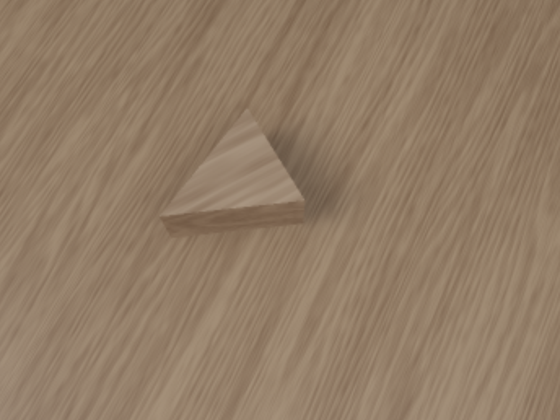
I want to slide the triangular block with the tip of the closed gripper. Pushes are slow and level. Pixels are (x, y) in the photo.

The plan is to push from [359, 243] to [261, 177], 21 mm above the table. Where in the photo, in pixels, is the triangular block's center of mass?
[239, 186]

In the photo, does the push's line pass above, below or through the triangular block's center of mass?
Above it

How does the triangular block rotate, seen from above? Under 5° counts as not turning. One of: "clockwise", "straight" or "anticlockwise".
anticlockwise
